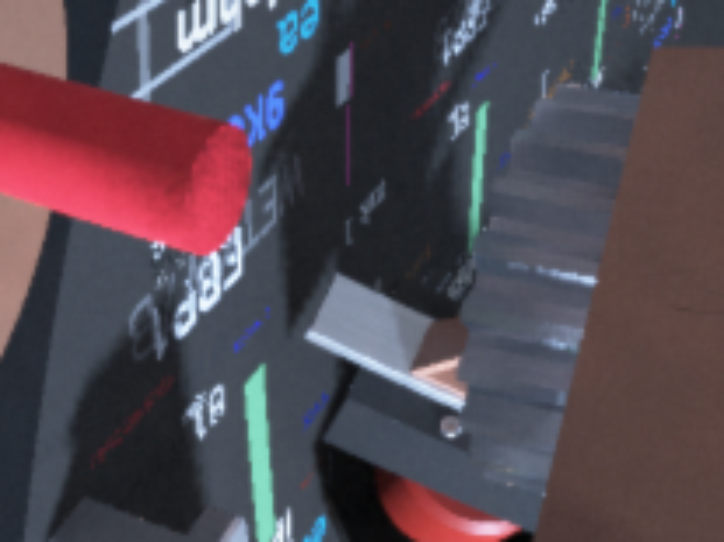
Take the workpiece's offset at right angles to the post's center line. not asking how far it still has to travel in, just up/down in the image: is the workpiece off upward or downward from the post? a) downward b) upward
a

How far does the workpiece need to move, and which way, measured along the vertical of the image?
0.9 mm toward the top

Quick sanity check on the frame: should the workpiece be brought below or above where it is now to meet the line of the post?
Above

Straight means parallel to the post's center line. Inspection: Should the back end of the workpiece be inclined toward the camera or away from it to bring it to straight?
The back end should be inclined 5.3° away from the camera.

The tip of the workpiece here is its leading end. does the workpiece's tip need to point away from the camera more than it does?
no

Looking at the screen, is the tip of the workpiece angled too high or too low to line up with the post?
Too low

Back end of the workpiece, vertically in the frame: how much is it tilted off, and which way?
2.1°, up
